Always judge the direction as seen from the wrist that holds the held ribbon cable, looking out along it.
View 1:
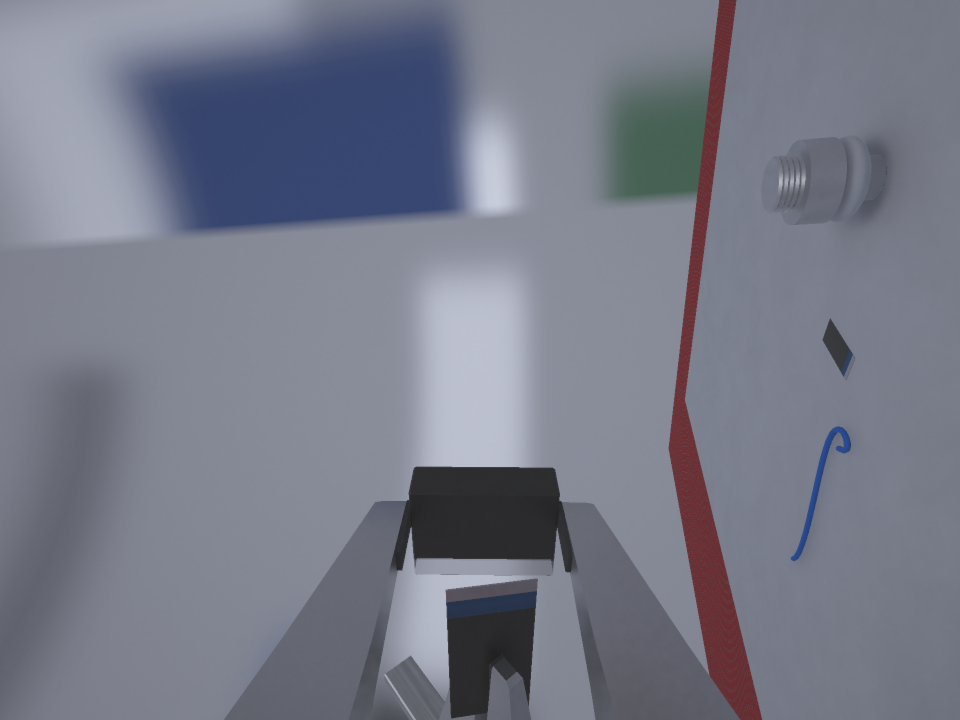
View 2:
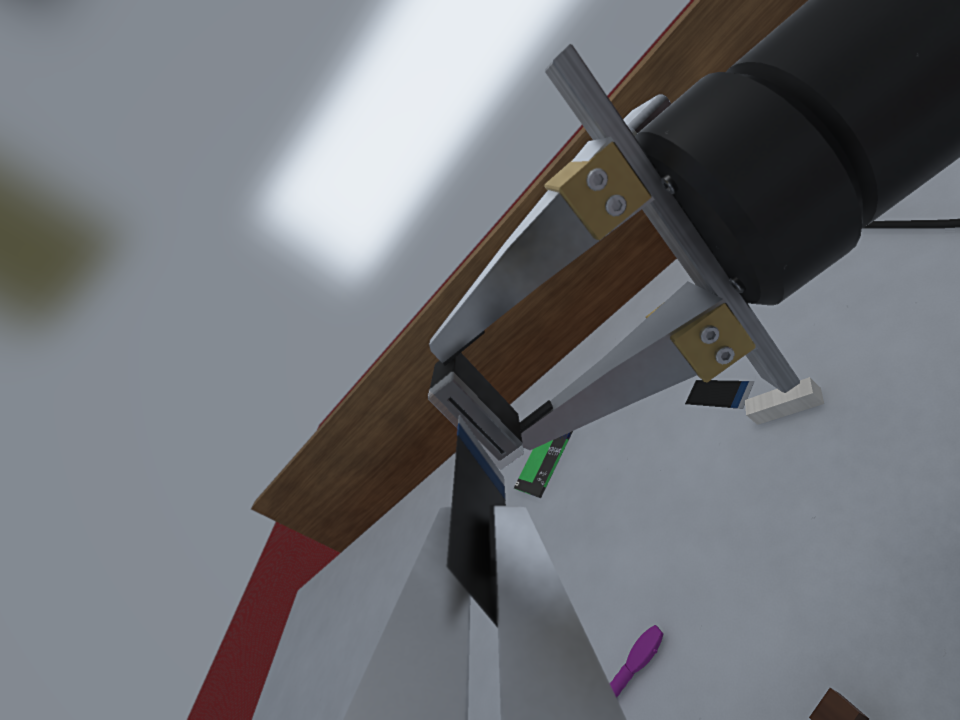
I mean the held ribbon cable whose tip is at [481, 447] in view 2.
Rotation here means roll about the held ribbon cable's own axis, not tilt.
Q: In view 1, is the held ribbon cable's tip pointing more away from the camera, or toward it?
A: toward
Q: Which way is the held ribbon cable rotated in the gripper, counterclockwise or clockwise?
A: counterclockwise
